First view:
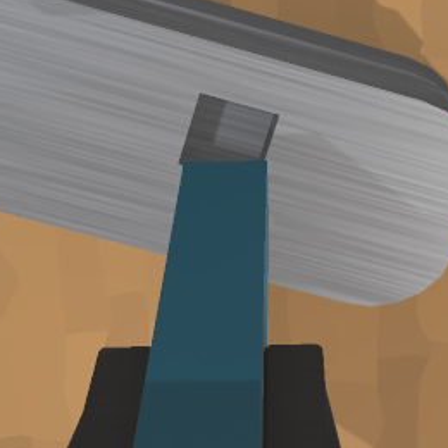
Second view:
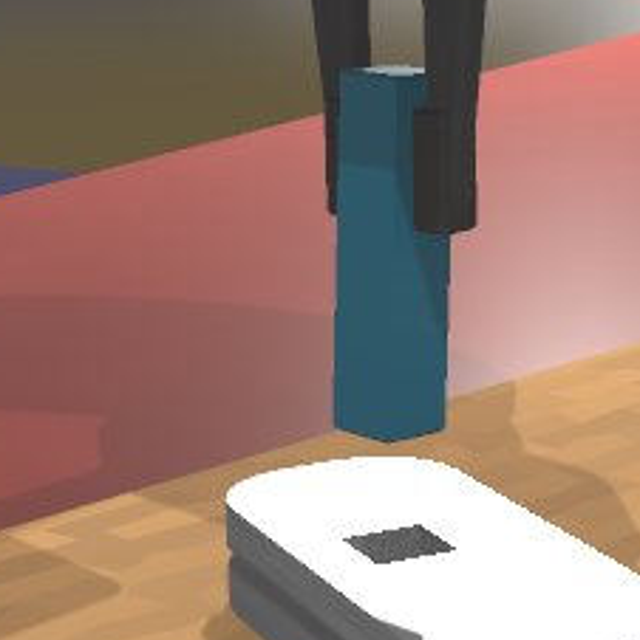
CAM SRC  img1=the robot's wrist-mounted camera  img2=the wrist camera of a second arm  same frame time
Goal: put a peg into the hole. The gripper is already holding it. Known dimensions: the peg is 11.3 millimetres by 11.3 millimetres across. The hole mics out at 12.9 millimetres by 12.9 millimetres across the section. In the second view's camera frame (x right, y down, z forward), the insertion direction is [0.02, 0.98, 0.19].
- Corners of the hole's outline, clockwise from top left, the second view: [339, 538], [419, 524], [460, 550], [377, 565]
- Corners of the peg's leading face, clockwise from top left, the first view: [188, 162], [262, 161], [264, 224], [192, 225]
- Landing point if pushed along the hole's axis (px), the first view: [232, 134]
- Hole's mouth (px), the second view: [399, 544]
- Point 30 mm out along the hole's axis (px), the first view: [216, 256]
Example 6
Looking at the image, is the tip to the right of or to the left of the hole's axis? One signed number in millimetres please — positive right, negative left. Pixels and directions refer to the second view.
-1.1
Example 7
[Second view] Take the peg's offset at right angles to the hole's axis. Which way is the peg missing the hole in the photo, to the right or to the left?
It's missing it to the left.
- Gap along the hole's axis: 17.0 mm
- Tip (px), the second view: [388, 431]
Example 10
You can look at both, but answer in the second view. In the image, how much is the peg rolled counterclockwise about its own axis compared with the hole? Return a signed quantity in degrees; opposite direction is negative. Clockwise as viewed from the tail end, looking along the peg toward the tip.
18
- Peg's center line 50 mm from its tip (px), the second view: [397, 81]
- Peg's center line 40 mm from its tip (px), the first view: [204, 438]
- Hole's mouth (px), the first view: [228, 139]
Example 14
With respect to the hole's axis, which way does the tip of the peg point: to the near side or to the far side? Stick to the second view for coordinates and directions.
Near side
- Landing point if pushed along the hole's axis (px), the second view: [391, 544]
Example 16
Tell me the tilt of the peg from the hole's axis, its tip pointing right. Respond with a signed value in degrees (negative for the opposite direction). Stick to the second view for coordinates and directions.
-3
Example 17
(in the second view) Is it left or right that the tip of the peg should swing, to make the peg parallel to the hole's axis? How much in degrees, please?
Right, 3°
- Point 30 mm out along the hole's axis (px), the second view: [394, 342]
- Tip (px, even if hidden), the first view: [227, 193]
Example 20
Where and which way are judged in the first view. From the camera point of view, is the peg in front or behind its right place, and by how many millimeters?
In front, 0.9 mm
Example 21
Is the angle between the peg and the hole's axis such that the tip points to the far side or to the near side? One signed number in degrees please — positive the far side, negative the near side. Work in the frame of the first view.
-3
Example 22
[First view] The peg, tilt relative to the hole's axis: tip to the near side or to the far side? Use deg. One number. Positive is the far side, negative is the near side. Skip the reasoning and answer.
-3
